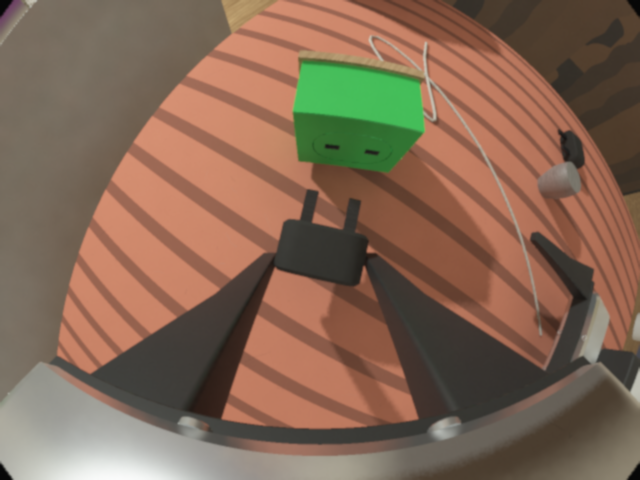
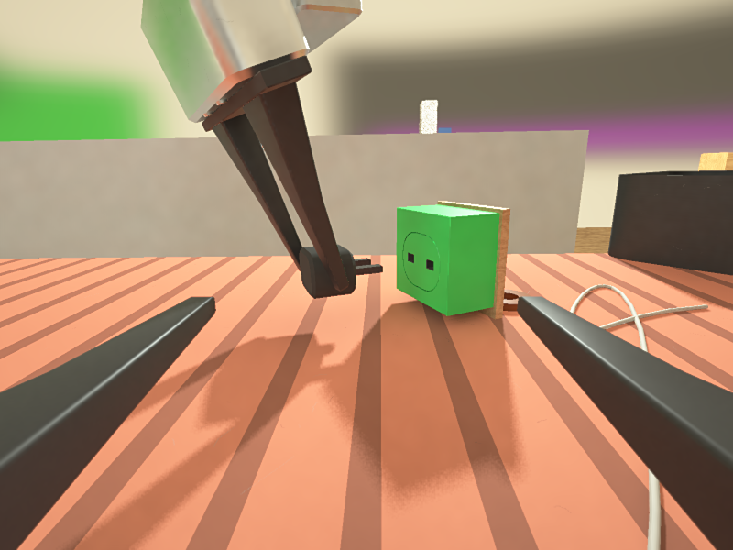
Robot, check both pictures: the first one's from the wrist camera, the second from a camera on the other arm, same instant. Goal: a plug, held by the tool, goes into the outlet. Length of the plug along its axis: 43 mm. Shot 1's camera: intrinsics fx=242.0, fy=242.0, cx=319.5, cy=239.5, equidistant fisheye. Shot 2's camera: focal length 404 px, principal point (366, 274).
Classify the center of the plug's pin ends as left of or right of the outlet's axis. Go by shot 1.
Left
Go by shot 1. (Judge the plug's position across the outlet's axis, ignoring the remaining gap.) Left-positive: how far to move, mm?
-7.6 mm
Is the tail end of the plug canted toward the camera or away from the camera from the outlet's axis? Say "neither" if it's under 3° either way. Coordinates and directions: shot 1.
neither
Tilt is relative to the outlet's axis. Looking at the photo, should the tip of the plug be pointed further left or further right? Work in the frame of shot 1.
It should be pointed further left.
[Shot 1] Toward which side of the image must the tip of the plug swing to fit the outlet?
Left
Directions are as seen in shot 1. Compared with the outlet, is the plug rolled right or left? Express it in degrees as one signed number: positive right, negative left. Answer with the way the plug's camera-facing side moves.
-2
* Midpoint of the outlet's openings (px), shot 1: (352, 149)
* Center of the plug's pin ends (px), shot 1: (334, 195)
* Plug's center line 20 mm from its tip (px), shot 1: (325, 232)
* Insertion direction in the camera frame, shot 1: [0.10, -0.99, 0.08]
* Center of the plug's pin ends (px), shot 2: (375, 264)
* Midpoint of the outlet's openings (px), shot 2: (420, 261)
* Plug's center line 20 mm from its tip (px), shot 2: (343, 268)
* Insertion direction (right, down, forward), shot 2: [0.91, -0.12, 0.40]
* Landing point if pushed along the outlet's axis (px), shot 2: (413, 259)
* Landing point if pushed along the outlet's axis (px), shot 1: (338, 148)
